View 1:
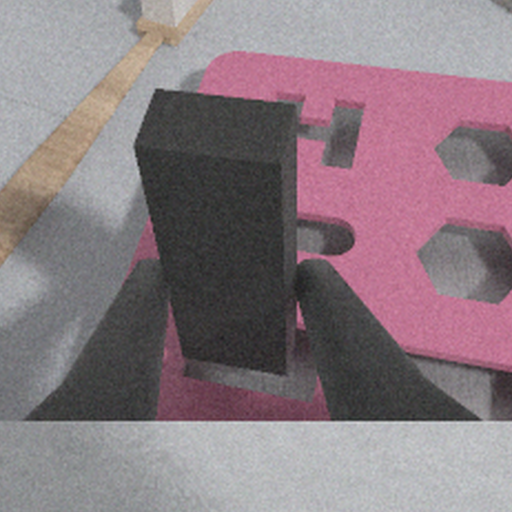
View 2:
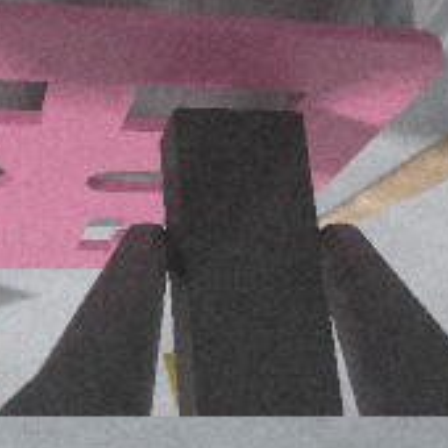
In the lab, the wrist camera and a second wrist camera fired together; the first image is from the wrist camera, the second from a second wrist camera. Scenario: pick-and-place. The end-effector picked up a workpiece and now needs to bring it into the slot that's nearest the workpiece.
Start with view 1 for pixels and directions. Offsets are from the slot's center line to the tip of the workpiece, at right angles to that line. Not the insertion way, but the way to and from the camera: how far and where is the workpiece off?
0.8 mm too far from the camera

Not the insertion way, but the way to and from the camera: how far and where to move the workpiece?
0.8 mm closer to the camera

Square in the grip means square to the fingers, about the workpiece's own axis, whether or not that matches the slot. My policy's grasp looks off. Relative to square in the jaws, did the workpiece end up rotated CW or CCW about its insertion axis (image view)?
CW

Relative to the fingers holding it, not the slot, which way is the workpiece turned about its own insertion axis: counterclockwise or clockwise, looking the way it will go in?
Clockwise

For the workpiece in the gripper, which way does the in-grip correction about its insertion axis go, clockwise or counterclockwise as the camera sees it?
counterclockwise

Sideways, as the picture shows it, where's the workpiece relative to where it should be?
Too far left

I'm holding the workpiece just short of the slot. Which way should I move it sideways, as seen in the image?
Right.

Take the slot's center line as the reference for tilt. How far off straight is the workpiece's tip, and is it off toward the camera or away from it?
2°, away from the camera
